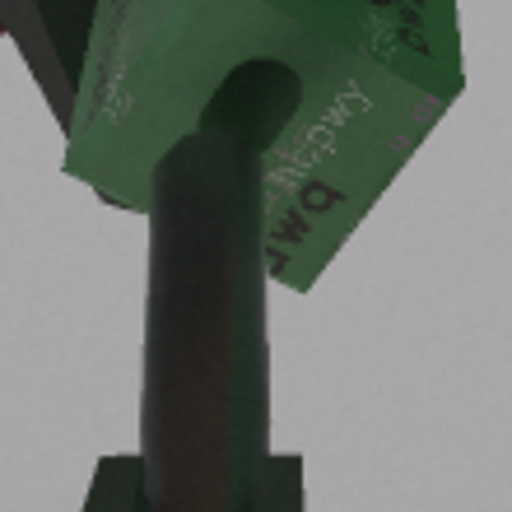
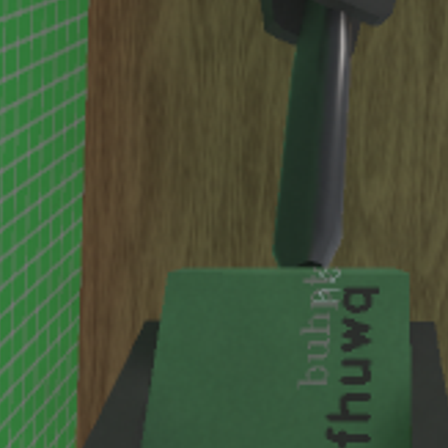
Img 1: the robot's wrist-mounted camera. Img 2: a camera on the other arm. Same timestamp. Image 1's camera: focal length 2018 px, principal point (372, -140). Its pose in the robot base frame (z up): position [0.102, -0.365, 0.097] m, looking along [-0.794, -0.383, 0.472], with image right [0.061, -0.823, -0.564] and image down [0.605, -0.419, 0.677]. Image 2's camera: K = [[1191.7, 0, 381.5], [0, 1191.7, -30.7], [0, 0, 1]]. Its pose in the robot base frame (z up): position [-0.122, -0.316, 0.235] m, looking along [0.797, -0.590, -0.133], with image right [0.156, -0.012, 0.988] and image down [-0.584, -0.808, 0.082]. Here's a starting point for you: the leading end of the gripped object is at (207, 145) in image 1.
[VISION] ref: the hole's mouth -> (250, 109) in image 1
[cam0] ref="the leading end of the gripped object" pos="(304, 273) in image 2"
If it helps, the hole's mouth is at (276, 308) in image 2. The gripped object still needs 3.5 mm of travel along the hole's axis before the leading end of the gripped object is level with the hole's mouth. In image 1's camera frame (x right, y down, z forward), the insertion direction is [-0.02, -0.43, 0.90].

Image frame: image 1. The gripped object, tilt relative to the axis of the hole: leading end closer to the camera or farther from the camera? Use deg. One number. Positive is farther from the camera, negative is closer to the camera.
-2

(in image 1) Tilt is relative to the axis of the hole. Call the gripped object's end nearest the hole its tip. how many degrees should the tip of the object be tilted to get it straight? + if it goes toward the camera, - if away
-2°

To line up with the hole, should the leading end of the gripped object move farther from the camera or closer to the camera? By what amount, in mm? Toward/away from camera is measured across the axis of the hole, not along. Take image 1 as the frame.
Closer, 2 mm

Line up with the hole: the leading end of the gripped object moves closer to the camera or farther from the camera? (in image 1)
Closer

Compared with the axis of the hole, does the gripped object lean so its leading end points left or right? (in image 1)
Left

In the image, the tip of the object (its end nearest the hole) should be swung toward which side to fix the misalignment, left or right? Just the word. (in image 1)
right

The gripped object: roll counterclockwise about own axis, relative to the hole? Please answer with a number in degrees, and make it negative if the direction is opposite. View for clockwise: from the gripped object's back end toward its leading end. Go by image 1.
-43

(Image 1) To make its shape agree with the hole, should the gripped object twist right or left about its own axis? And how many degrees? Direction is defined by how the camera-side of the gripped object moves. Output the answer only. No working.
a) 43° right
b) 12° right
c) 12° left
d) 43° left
d
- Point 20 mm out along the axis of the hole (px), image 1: (241, 239)
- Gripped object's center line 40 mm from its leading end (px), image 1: (204, 470)
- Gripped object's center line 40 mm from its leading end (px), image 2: (322, 46)
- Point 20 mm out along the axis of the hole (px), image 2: (286, 174)
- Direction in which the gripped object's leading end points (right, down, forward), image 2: [-0.02, 0.66, -0.75]
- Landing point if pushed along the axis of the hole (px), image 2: (302, 299)
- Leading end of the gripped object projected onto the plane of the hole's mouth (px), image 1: (209, 124)
